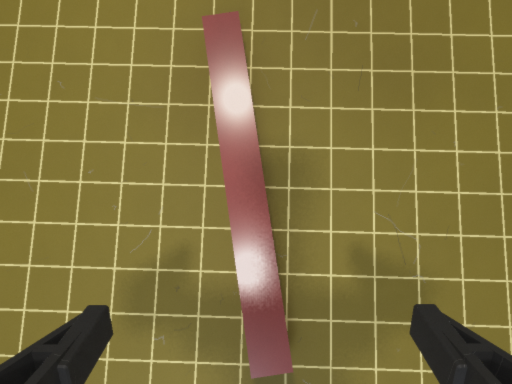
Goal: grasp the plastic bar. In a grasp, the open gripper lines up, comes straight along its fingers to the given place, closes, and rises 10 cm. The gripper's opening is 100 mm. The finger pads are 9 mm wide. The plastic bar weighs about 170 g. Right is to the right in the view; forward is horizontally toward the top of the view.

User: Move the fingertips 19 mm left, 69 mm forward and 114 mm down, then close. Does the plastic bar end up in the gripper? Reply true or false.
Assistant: true

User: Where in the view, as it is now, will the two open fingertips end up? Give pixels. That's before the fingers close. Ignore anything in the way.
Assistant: (162, 176) and (304, 175)

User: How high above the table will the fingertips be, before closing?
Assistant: 24 mm
